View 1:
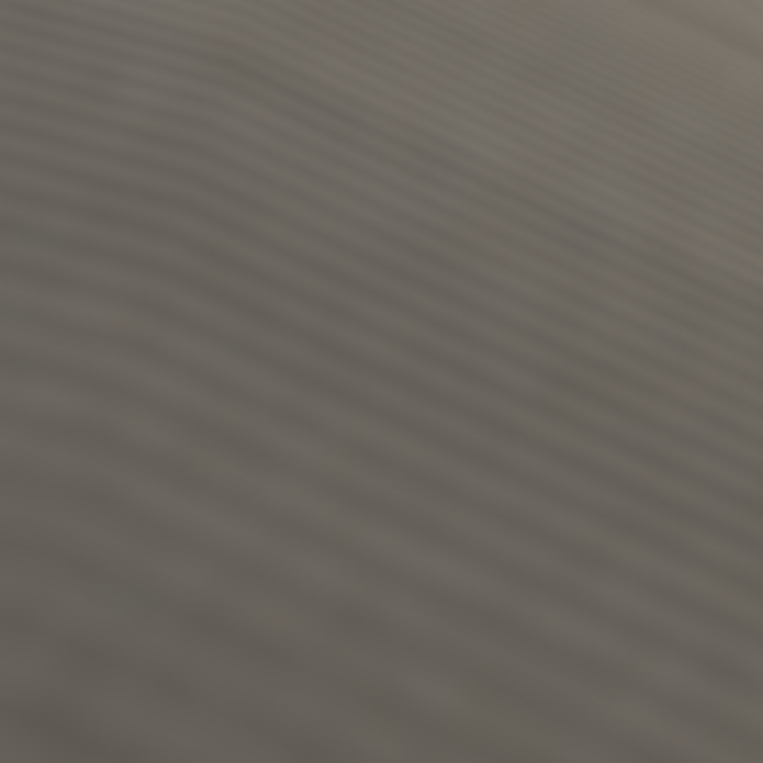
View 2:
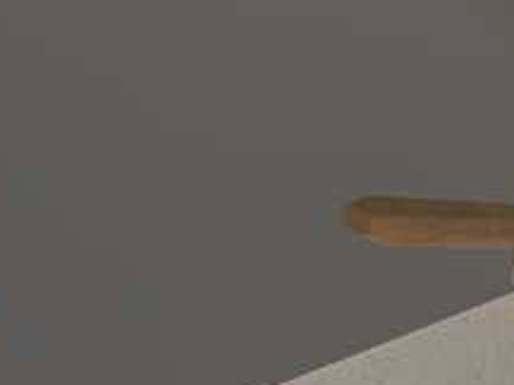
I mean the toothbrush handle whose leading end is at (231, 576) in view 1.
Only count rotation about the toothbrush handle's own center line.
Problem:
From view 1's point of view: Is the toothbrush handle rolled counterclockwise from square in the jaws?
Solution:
Yes
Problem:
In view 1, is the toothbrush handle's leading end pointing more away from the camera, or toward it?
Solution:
Away
